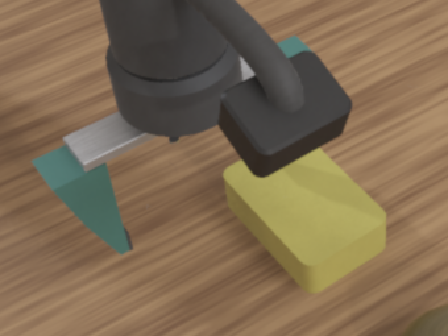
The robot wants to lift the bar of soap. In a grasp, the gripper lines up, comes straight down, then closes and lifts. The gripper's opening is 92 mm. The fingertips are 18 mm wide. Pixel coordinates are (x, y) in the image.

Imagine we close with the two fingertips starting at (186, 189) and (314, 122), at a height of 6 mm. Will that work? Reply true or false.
false
